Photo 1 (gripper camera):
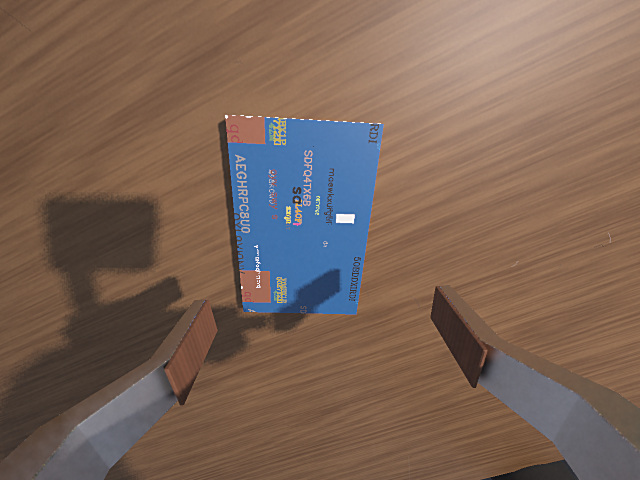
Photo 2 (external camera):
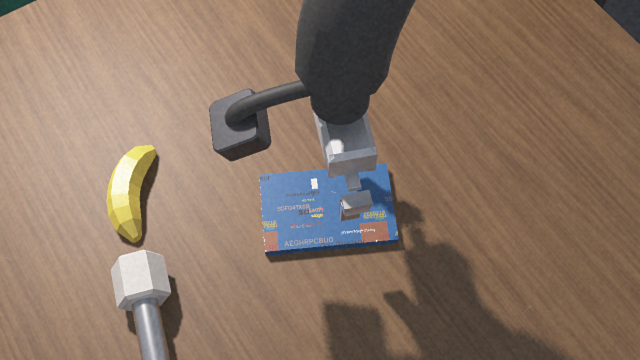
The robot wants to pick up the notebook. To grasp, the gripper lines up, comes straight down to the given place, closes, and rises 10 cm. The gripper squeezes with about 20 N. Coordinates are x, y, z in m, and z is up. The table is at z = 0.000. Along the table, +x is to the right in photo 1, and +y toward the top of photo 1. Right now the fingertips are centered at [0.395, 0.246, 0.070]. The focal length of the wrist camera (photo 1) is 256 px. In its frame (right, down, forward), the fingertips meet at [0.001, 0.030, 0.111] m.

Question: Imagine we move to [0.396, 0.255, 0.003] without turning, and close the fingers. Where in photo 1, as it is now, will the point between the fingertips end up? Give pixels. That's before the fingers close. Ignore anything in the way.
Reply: [321, 229]

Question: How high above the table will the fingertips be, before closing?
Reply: 0.003 m

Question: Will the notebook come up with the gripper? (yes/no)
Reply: no

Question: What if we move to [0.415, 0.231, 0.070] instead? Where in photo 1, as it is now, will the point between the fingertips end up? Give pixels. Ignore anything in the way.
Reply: [365, 333]

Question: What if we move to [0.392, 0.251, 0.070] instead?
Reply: [315, 299]

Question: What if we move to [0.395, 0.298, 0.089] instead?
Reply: [326, 206]

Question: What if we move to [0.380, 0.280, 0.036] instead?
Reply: [290, 209]

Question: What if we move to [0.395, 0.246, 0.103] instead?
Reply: [327, 376]

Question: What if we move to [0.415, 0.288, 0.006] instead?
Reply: [353, 180]

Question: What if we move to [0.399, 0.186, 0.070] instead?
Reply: [329, 398]

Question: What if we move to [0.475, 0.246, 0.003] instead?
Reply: [436, 240]
